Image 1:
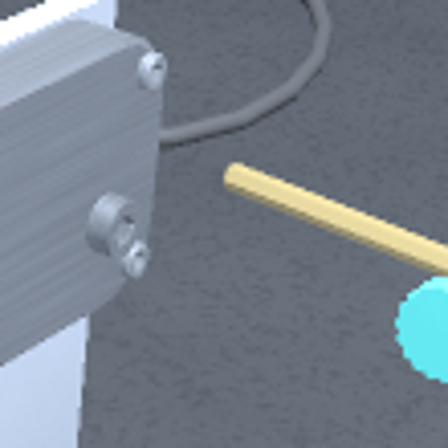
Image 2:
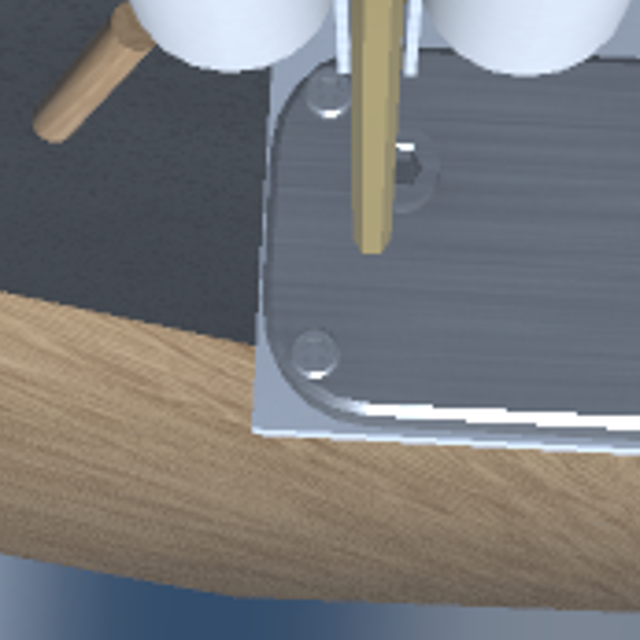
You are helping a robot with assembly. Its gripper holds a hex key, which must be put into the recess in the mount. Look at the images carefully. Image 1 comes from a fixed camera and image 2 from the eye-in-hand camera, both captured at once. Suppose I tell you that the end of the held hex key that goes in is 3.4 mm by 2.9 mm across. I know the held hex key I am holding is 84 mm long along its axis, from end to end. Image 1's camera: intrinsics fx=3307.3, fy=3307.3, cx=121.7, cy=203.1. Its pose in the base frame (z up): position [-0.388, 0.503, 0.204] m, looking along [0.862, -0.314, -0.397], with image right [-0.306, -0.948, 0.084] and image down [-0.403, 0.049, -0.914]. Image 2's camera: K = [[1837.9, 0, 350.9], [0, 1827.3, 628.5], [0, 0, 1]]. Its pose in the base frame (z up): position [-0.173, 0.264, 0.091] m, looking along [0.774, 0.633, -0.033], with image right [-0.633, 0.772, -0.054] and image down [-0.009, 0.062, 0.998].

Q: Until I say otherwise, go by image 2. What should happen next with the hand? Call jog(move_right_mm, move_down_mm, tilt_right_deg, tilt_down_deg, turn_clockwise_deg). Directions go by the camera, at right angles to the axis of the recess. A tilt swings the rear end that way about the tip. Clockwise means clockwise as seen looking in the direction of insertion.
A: jog(2.8, -10.1, 0, 4, 2)
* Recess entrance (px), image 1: (125, 229)
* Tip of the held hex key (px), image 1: (229, 175)
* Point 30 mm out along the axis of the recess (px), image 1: (339, 301)
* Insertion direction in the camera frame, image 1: [-0.84, -0.28, 0.46]
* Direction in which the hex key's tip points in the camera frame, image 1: [-0.83, -0.34, 0.43]
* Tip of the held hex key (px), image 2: (371, 238)
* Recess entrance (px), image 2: (400, 164)
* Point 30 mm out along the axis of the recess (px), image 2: (408, 55)
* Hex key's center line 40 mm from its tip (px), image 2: (376, 47)
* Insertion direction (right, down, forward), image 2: [0.01, 0.03, 1.00]
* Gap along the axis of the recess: 12 mm
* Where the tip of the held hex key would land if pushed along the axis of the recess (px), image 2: (371, 270)
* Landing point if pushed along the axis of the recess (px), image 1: (142, 147)
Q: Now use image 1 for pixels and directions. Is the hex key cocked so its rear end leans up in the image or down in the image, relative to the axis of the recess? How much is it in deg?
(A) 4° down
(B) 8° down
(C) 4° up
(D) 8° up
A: A
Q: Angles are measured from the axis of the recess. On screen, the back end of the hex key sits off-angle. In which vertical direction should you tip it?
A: Up
